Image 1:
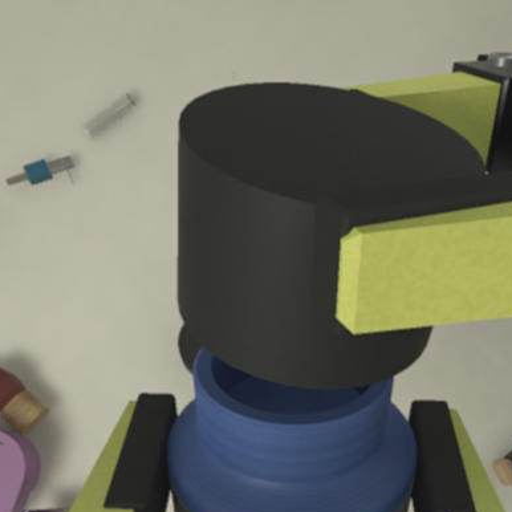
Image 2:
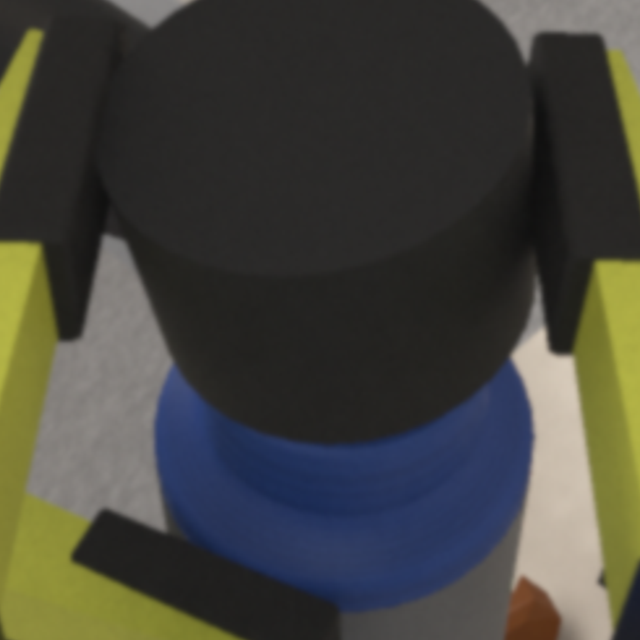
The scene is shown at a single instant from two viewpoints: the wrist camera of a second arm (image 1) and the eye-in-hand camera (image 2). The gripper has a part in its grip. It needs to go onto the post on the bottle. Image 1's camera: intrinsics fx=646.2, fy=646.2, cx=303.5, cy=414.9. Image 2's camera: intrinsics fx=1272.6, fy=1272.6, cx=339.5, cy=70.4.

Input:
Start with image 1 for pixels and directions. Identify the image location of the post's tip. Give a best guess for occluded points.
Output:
(293, 362)
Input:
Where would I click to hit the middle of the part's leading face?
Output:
(305, 305)
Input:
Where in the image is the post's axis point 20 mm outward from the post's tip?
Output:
(295, 248)
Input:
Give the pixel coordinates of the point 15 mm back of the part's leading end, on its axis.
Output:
(321, 216)
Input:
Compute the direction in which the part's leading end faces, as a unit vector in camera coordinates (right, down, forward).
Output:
[-0.14, 0.71, 0.69]
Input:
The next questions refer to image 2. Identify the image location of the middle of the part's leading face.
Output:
(345, 275)
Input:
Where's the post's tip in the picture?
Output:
(344, 323)
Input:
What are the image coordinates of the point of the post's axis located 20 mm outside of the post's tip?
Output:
(344, 194)
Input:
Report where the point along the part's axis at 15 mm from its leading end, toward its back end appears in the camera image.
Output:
(326, 179)
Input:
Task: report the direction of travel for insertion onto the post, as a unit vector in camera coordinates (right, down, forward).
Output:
[0.00, 0.77, 0.64]
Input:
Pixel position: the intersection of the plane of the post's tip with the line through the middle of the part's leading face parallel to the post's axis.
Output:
(345, 337)
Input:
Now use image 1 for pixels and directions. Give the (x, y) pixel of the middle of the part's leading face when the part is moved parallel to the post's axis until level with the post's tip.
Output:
(304, 359)
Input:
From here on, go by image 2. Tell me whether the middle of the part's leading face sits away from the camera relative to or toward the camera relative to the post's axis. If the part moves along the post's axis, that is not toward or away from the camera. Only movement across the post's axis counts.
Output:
Toward
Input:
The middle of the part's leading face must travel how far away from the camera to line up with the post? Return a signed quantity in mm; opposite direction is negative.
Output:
1.9
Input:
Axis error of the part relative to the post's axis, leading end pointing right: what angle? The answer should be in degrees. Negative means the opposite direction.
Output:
7
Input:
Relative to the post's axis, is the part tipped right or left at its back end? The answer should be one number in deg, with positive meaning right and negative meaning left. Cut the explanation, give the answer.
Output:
-7
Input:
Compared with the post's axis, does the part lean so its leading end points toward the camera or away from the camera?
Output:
Away
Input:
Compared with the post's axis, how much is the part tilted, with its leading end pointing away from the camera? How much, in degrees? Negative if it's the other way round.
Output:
4
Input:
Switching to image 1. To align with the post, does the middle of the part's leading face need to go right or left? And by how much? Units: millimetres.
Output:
Left, 1.7 mm
